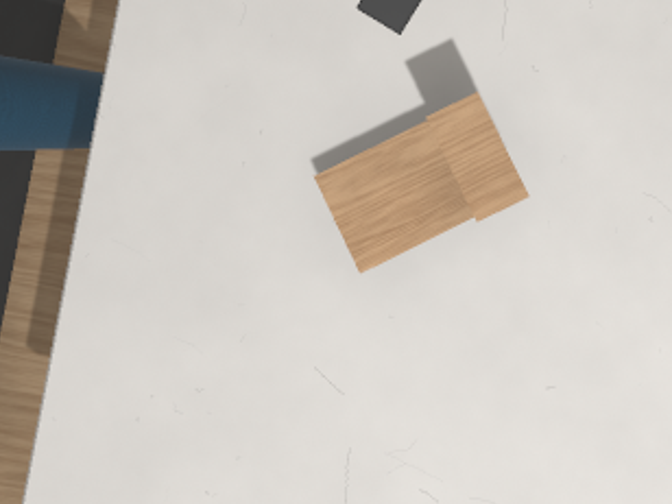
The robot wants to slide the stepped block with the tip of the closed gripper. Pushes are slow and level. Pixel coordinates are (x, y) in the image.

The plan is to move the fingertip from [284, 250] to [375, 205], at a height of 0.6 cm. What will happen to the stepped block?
It slides along with almost no turn.
